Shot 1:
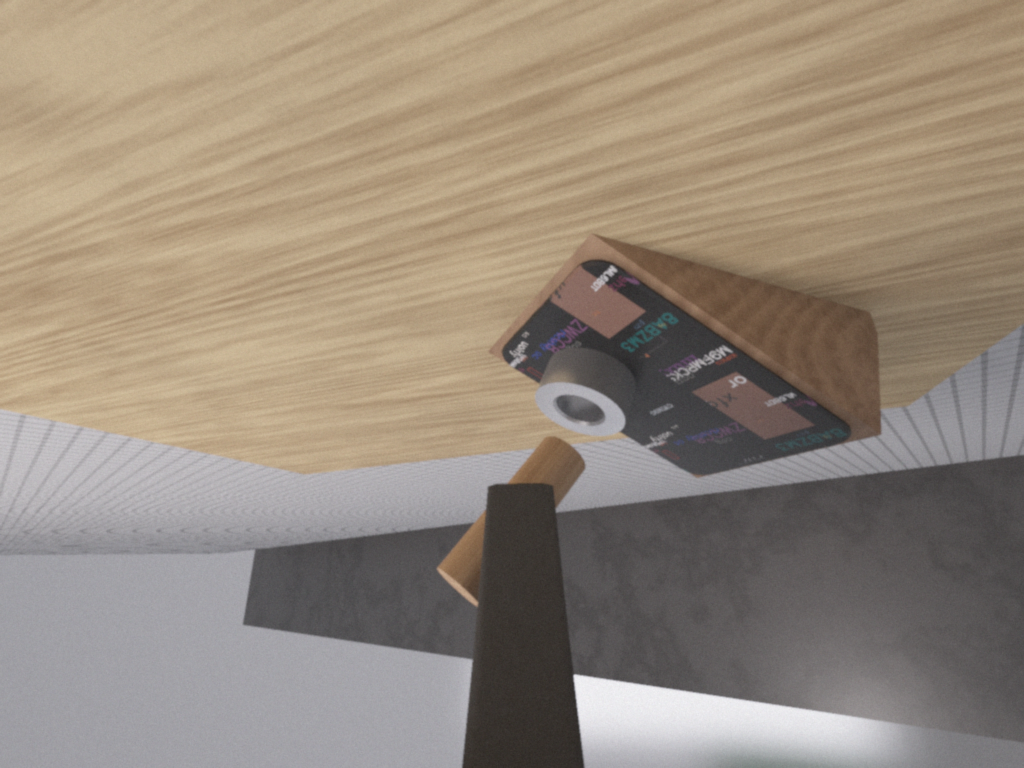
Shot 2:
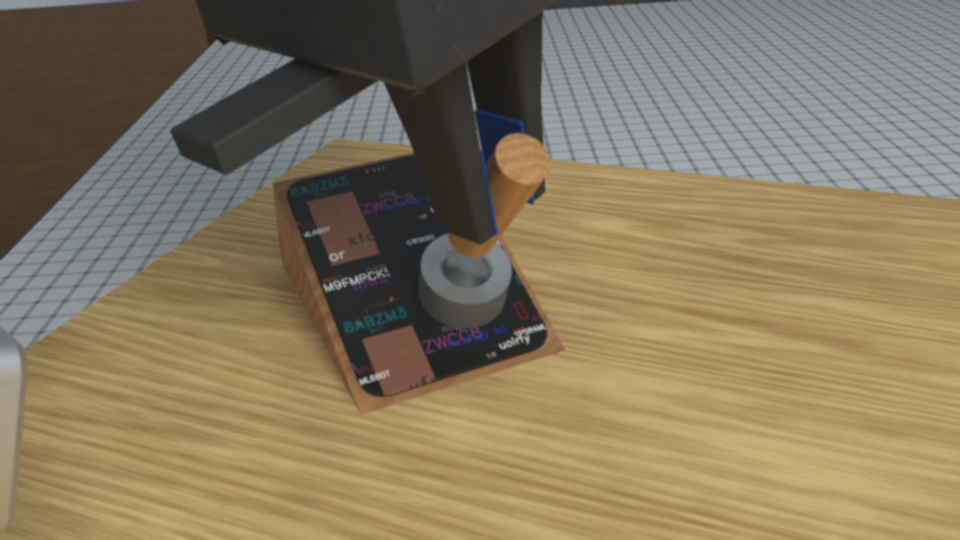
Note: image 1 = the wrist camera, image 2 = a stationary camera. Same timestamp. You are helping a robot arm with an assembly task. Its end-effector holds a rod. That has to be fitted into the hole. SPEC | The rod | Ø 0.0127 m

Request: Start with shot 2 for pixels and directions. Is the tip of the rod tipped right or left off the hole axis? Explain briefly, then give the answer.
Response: Tip at [471, 235]
30 mm back along its center line: [508, 180]
If it were straight, that would be at [486, 153]
The difference has a component of 26.9 px right
At about 4.34 px/mm, that's 26.9 / 4.34 = 6.2 mm
Its back end leans asin(6.2 / 30) = 12° that way, so its tip points left
=> left
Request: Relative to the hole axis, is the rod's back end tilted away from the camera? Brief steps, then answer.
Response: Tip at [471, 235]
30 mm back along its center line: [508, 180]
If it were straight, that would be at [486, 153]
The difference has a component of 18.5 px towards the camera
At about 3.09 px/mm, that's 18.5 / 3.09 = 6.0 mm
Its back end leans asin(6.0 / 30) = 12° that way, so its tip points away from the camera
=> no
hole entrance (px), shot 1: [578, 410]
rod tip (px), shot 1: [564, 454]
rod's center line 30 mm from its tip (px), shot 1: [488, 551]
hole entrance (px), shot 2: [466, 266]
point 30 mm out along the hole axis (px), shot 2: [479, 192]
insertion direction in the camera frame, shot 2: [-0.11, 0.60, 0.79]
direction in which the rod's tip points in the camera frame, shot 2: [-0.29, 0.38, 0.88]
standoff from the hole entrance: 13.2 mm
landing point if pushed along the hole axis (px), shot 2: [466, 266]
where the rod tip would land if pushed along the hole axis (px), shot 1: [579, 411]
